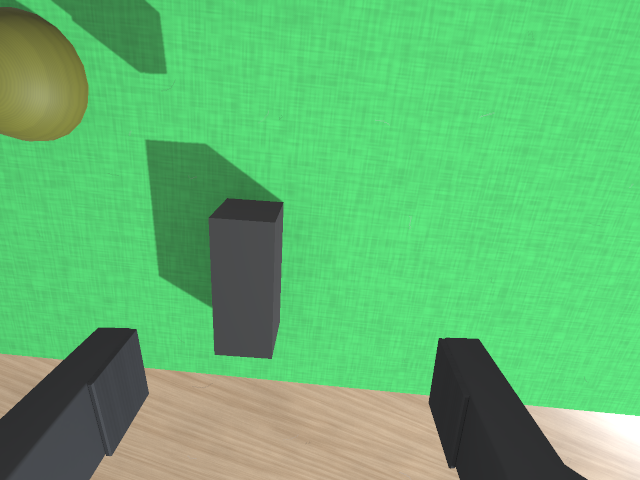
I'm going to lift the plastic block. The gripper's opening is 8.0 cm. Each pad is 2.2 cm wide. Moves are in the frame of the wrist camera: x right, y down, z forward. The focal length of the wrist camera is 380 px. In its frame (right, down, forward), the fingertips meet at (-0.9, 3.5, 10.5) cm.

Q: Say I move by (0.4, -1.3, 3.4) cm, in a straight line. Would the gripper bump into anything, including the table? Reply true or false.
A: false

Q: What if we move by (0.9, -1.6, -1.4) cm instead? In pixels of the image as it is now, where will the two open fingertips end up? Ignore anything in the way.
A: (155, 315) and (489, 325)

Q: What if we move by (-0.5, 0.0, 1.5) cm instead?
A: (151, 346) and (403, 354)

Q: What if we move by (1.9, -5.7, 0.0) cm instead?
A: (210, 157) and (500, 163)

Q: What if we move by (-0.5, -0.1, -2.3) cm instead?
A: (72, 392) and (443, 404)
